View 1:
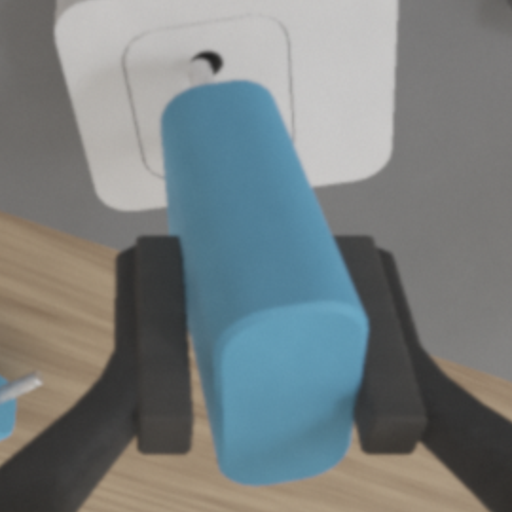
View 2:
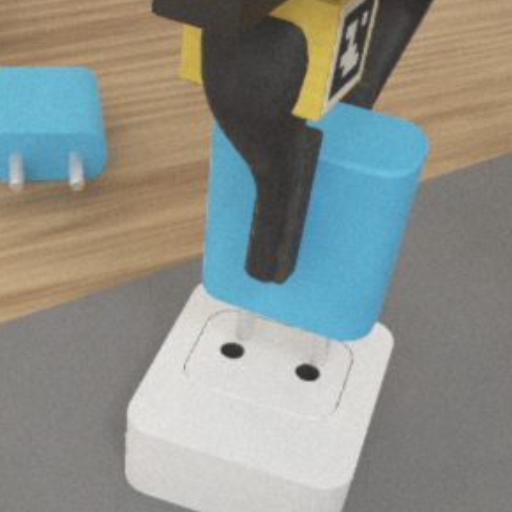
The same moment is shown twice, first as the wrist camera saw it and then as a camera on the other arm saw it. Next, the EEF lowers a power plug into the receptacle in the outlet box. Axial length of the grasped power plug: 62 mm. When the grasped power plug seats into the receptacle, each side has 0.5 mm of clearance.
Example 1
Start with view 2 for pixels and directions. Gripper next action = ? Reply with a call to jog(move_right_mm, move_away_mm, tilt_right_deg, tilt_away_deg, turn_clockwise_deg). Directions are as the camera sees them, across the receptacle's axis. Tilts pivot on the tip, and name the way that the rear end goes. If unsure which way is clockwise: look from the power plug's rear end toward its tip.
jog(-1.9, -2.2, 1, 5, -4)
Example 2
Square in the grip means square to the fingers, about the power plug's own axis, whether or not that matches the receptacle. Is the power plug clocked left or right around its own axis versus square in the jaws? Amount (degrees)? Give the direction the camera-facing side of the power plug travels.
Right, 5°
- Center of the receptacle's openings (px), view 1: (212, 103)
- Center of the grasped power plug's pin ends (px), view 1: (199, 108)
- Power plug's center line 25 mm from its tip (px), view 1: (228, 204)
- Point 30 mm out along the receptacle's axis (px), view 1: (231, 221)
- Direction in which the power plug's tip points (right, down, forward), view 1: [-0.12, -0.62, 0.78]
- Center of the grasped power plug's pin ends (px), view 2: (280, 348)
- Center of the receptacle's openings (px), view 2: (269, 361)
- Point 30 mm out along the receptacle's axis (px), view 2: (289, 261)
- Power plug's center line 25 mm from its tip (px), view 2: (294, 271)
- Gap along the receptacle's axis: 2.8 mm
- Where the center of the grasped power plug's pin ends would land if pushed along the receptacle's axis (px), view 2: (278, 356)
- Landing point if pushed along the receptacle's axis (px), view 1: (198, 99)
